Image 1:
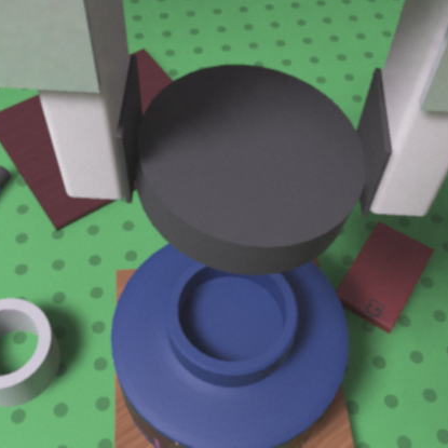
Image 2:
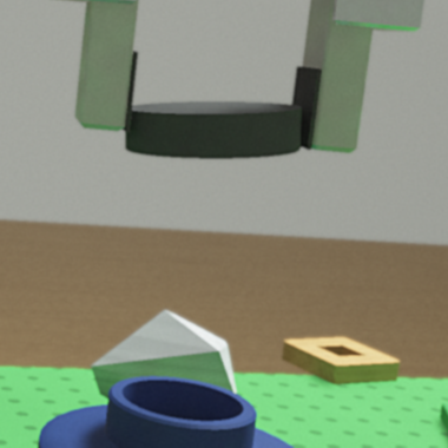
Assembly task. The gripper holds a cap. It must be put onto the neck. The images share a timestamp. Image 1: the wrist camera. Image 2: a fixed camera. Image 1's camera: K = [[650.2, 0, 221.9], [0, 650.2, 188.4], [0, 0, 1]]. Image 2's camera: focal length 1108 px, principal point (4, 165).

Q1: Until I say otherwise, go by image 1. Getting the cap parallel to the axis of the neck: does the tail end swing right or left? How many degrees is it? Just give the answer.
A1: left, 6 degrees
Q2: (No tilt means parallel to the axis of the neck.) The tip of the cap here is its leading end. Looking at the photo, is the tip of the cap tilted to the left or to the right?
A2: To the left.
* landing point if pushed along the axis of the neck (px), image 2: (182, 396)
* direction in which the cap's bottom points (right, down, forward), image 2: [0.02, 0.99, 0.12]
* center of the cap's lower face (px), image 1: (244, 179)
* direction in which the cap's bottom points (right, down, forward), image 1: [-0.14, 0.57, 0.81]
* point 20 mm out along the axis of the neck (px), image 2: (190, 329)
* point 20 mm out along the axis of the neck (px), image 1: (235, 278)
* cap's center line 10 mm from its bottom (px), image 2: (211, 112)
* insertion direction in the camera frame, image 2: [-0.09, 0.99, 0.12]
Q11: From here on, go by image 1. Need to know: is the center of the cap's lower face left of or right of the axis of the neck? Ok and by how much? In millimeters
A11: 0 mm
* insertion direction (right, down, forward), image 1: [-0.03, 0.58, 0.81]
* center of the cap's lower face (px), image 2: (211, 149)
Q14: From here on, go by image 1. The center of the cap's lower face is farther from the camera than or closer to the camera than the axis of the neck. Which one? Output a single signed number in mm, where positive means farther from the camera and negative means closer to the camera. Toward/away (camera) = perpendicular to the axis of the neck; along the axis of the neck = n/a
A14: -2
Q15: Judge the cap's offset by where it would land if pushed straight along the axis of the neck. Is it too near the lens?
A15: Yes
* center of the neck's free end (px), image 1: (232, 308)
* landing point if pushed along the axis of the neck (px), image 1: (230, 315)
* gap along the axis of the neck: 70 mm
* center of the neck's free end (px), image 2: (182, 399)
